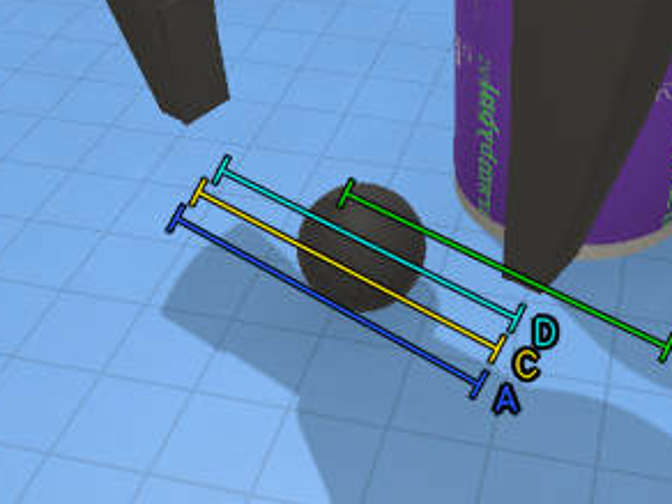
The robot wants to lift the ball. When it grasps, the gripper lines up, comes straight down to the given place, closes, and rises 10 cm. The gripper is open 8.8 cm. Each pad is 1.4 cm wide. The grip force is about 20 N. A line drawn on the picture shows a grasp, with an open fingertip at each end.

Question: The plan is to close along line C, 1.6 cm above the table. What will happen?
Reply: It's held firmly, and lifts cleanly.
